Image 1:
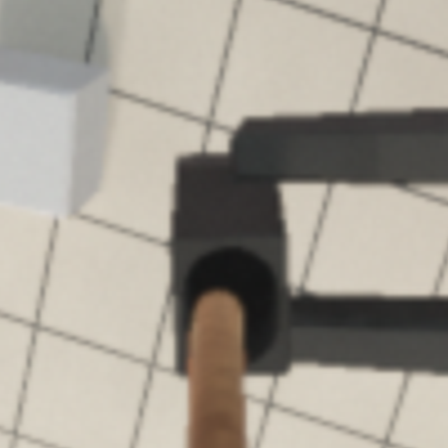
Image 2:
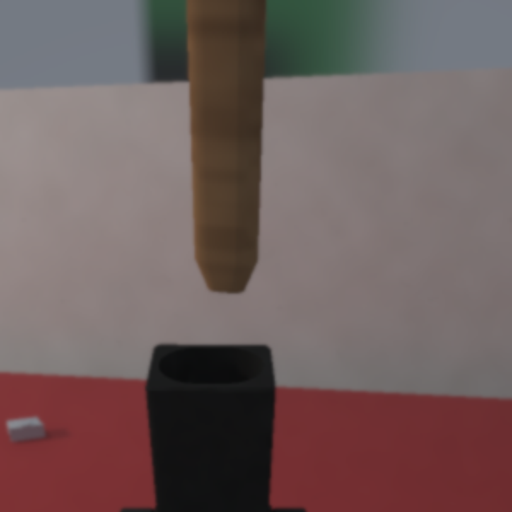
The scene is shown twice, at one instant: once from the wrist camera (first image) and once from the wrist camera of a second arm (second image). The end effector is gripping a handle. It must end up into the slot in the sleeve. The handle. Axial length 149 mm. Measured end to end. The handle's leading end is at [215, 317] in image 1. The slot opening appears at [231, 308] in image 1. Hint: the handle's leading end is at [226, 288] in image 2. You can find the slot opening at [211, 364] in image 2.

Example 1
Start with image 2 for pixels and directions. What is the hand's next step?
Twist the handle 15° anticlockwise, as seen from its tail end. Then guide it straight in.
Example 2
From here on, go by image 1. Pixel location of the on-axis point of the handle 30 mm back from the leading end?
[215, 409]
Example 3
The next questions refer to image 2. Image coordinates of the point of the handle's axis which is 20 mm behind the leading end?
[226, 117]
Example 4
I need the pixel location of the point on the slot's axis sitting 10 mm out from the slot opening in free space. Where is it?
[210, 296]
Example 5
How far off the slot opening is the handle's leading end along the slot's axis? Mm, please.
10.3 mm
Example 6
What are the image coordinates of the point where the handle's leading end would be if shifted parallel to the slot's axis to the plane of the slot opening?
[226, 358]
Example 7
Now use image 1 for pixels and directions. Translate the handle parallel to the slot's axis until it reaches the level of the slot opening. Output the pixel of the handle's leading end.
[214, 291]
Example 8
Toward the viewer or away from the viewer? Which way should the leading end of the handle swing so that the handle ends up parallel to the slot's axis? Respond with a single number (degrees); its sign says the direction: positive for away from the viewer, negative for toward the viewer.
0
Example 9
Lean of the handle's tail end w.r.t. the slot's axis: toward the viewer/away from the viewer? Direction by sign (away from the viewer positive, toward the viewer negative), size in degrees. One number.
0
